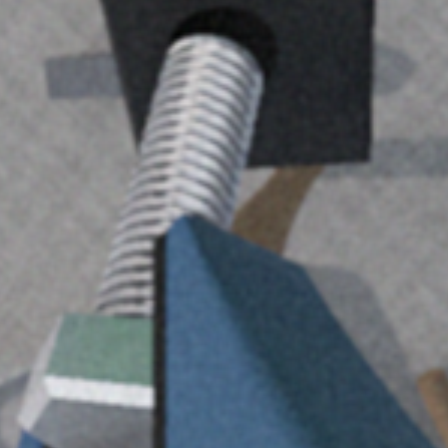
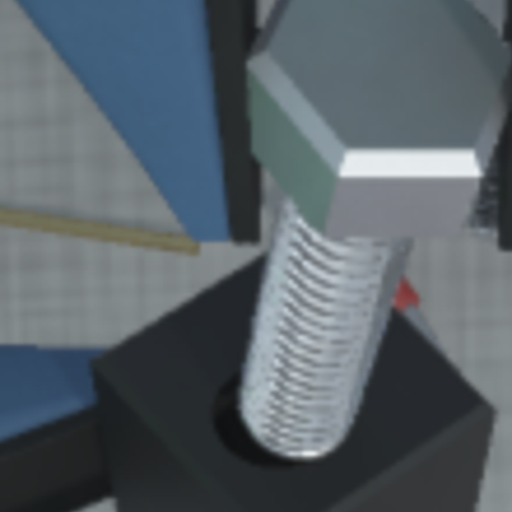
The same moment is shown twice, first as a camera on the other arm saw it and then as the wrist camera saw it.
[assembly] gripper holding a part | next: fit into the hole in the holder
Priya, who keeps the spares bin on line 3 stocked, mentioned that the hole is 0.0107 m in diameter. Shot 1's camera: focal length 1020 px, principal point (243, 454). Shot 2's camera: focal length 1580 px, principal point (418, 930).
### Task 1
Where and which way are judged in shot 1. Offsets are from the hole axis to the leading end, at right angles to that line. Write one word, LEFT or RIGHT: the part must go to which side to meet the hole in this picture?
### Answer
RIGHT

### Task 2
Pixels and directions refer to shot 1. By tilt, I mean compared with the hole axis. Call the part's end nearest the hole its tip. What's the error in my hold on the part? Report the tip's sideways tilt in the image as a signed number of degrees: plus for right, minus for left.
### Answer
9°

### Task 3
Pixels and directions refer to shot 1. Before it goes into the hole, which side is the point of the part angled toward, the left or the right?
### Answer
It's angled toward the right.

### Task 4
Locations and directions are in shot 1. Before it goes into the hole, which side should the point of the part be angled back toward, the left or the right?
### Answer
It should be angled back toward the left.

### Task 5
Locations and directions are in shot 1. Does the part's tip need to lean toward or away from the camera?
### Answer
It needs to lean away from the camera.

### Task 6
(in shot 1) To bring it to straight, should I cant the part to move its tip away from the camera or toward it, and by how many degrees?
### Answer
Tip away from the camera, 4°

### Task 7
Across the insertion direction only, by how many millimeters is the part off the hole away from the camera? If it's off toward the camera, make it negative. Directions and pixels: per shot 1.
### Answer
+1.6 mm

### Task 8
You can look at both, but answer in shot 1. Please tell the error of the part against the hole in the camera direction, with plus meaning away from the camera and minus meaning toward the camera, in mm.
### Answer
+1.6 mm

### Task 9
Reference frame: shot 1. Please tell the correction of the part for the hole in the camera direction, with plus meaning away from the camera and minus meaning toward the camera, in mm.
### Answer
-1.6 mm
